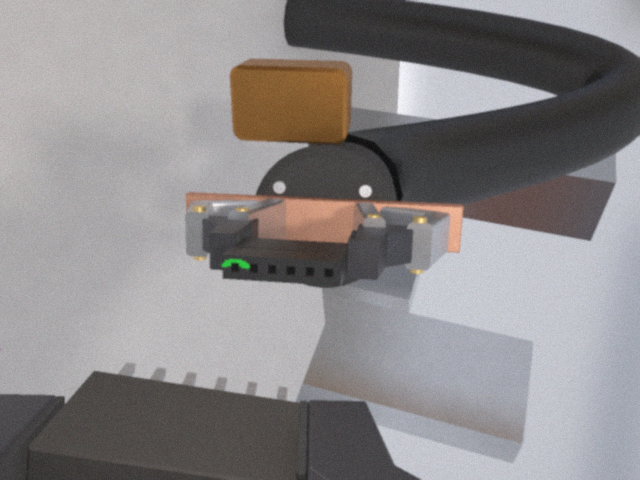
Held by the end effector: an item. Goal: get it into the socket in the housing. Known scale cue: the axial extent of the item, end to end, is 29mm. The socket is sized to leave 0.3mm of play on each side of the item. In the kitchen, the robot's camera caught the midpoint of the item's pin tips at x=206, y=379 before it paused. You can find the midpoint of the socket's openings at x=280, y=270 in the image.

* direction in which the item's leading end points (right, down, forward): [-0.01, -0.21, 0.98]
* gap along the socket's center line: 60 mm
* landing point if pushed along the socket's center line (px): x=280, y=281
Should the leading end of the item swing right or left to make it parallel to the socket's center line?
right
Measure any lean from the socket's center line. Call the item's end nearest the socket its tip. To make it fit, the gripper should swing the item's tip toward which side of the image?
Right
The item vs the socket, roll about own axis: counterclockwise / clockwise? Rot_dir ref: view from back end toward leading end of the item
clockwise
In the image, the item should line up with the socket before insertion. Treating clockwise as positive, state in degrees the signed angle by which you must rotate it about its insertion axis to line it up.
-8°
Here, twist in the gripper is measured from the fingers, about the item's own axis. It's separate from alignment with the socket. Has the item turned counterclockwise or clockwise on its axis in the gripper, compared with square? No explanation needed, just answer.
clockwise
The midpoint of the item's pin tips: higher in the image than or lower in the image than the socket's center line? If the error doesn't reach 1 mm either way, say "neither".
lower
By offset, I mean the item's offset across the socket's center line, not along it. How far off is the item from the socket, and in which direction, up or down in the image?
3 mm down
